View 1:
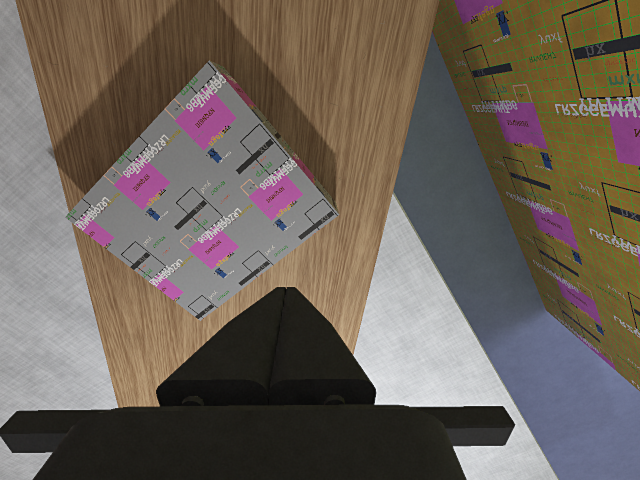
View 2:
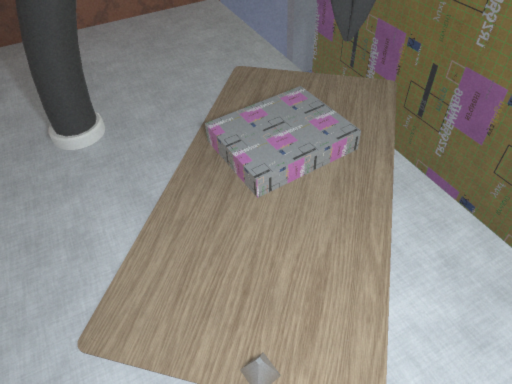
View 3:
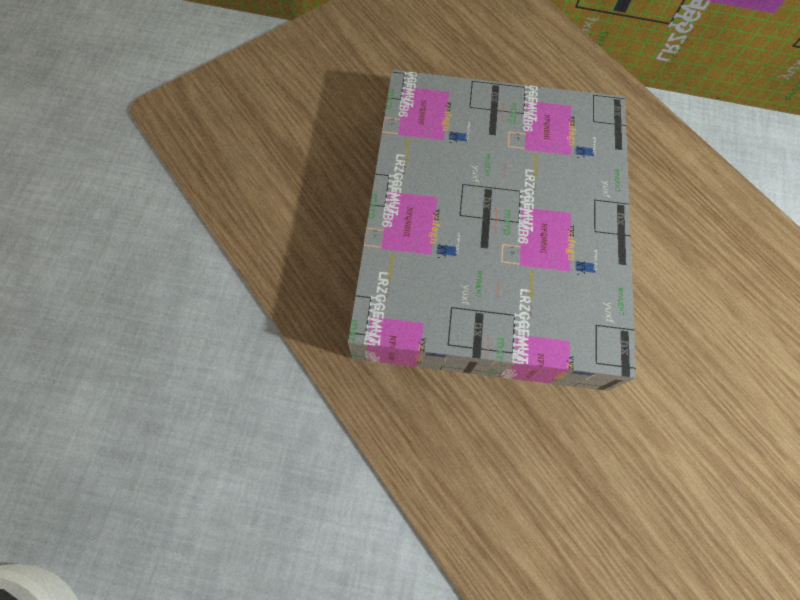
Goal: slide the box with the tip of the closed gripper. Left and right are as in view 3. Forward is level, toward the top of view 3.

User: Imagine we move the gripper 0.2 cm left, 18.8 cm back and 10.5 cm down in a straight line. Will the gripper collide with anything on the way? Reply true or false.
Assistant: false
